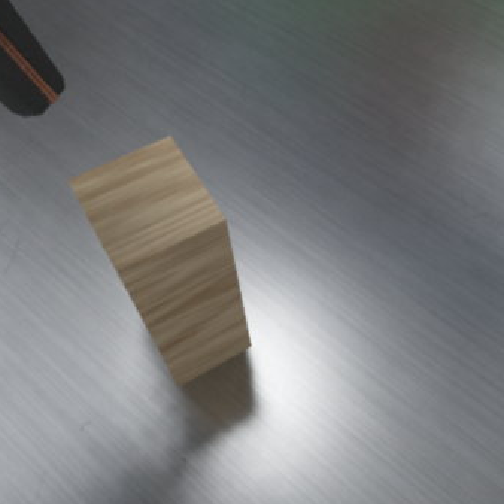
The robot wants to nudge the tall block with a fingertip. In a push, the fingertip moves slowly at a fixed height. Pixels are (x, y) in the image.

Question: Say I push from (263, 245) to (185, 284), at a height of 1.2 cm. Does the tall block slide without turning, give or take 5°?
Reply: No

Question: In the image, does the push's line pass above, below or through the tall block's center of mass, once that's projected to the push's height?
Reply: Above it

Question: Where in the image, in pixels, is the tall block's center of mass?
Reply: (174, 276)

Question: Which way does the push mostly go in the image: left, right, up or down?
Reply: left
